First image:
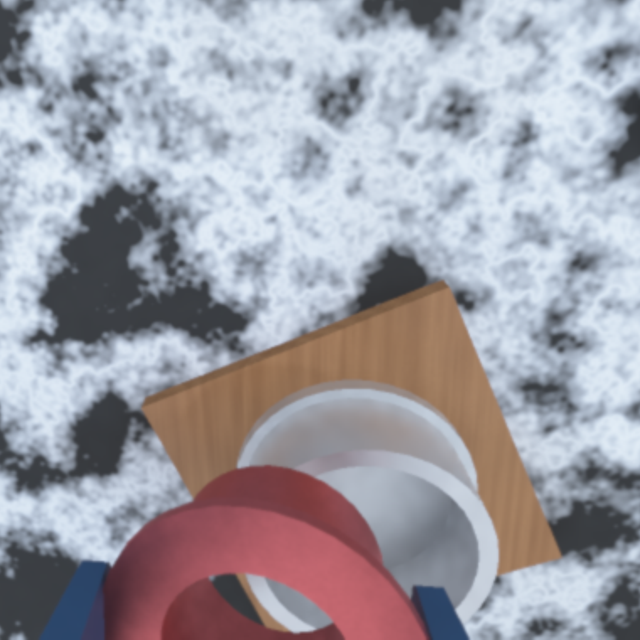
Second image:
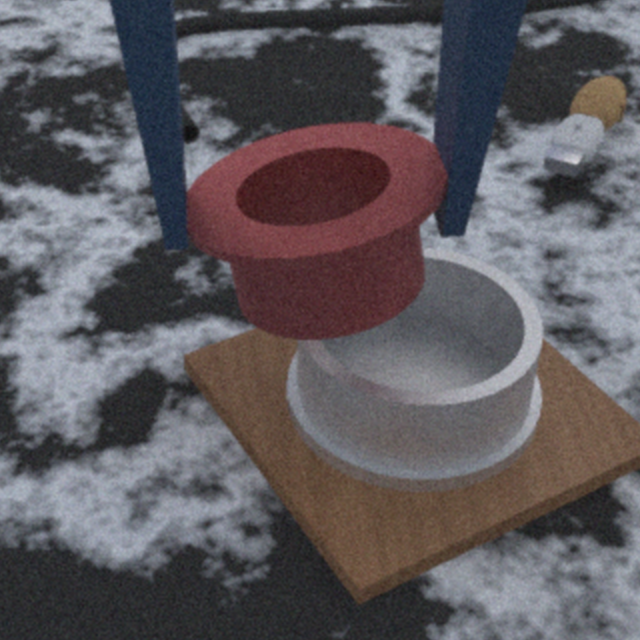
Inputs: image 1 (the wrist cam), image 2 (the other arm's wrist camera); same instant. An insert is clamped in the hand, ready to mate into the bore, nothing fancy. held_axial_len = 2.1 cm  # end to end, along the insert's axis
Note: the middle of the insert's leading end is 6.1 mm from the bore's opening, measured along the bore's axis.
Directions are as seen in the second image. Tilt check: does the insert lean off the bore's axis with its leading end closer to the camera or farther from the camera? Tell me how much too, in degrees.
5° closer

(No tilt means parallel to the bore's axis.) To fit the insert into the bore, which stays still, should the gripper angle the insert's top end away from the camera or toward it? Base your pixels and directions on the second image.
Angle the top end 5 degrees toward the camera.

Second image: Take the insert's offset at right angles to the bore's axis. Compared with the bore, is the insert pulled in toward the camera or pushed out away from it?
Pushed out

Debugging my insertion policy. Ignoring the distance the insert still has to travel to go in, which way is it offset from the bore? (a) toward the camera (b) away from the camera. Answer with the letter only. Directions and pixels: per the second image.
b
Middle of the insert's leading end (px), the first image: [277, 559]
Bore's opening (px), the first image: [366, 557]
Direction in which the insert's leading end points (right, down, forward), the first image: [0.27, -0.16, 0.95]
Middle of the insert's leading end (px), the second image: [331, 283]
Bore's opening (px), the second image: [419, 319]
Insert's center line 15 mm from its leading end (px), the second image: [317, 213]
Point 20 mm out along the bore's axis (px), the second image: [427, 231]
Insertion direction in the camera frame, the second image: [0.02, 0.76, 0.65]
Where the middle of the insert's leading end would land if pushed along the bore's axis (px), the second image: [330, 309]
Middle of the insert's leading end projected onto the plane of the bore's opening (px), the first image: [277, 532]

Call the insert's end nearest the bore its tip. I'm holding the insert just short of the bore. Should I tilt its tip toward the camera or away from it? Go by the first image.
Toward the camera.
